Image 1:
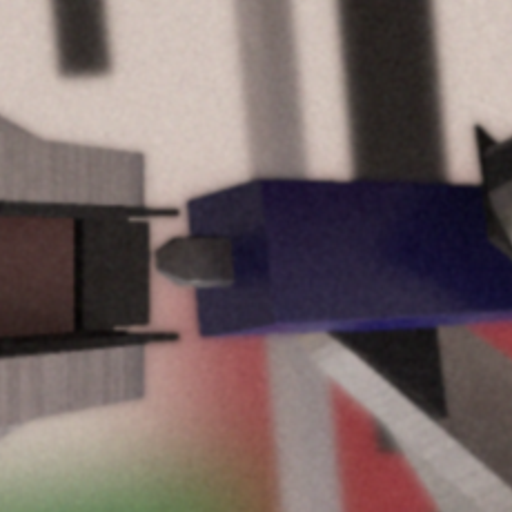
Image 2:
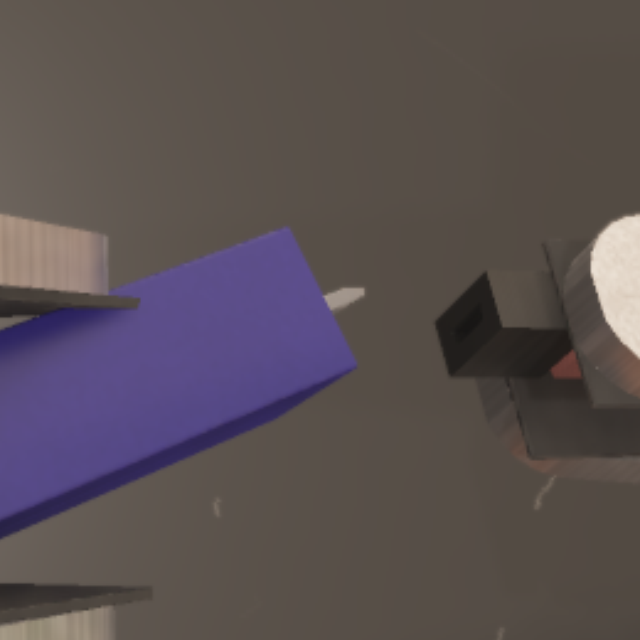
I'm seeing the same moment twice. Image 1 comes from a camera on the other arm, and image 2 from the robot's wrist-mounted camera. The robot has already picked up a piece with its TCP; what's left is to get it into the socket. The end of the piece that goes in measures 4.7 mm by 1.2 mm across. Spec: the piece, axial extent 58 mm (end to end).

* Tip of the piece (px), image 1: (155, 260)
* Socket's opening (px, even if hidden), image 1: (125, 273)
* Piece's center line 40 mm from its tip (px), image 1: (479, 255)
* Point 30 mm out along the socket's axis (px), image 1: (308, 269)
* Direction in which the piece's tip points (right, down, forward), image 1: [-0.74, 0.01, -0.67]
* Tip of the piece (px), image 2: (358, 295)
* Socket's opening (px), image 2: (467, 324)
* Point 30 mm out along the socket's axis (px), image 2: (112, 320)
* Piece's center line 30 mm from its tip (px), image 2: (34, 424)
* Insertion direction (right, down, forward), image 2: [0.86, -0.02, 0.51]
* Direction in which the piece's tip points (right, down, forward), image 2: [0.73, -0.33, 0.60]
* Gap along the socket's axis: 8.6 mm
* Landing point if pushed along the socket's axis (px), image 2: (452, 296)
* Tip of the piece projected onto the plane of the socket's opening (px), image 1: (94, 261)

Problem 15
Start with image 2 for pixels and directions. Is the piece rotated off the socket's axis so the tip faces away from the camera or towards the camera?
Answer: Away

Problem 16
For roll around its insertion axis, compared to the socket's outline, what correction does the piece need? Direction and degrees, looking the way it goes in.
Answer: Counterclockwise 9°

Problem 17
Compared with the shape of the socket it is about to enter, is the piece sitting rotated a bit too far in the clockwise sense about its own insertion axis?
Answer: Yes

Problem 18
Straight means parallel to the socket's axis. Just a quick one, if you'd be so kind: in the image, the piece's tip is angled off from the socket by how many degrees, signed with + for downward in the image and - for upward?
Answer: -18°

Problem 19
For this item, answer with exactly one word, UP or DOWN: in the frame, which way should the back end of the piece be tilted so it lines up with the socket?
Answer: UP

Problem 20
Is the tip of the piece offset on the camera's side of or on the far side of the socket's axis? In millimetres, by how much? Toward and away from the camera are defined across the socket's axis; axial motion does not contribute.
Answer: Far side, 2.3 mm

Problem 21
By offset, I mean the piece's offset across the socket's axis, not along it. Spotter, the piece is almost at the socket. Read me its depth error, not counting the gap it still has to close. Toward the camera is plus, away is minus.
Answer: -2.3 mm
